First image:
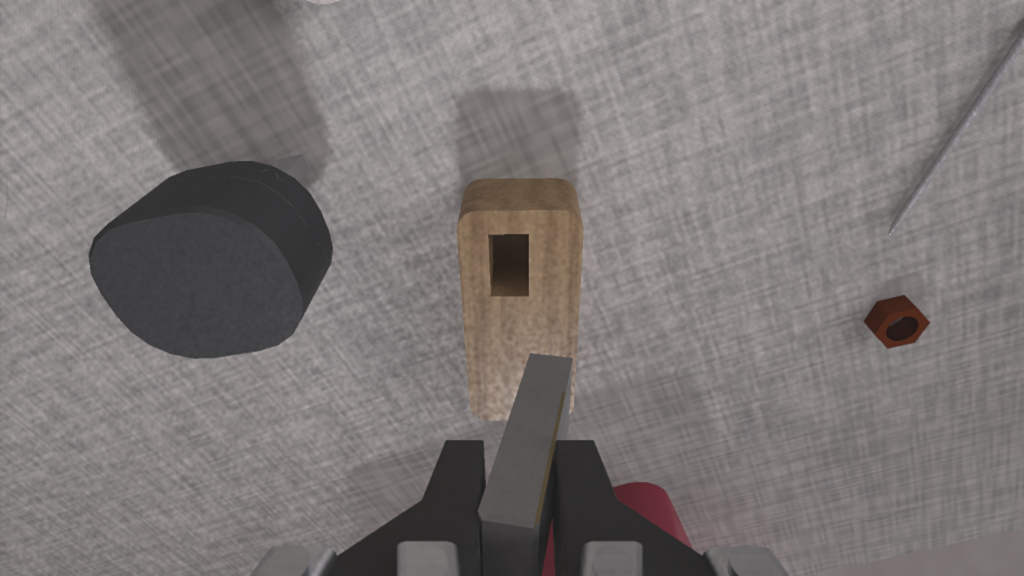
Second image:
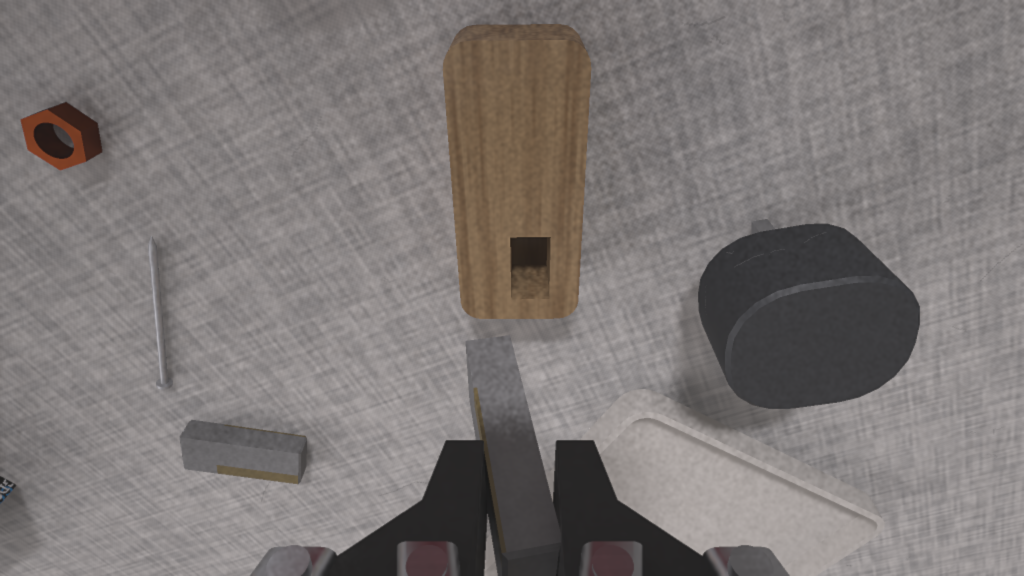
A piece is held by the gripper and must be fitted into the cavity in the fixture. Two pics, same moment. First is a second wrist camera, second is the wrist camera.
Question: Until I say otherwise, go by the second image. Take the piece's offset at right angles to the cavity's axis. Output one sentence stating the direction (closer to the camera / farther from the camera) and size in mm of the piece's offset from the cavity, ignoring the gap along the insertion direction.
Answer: The piece is 3.0 mm closer to the camera.
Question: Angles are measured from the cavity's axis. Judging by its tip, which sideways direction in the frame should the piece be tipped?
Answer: Right
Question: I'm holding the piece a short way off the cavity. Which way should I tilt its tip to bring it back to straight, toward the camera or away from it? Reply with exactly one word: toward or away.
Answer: away
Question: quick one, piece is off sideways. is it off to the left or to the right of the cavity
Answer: to the left
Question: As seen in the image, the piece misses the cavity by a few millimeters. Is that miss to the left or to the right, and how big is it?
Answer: To the left, 8.3 mm
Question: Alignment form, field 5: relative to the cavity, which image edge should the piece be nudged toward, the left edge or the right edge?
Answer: Right edge
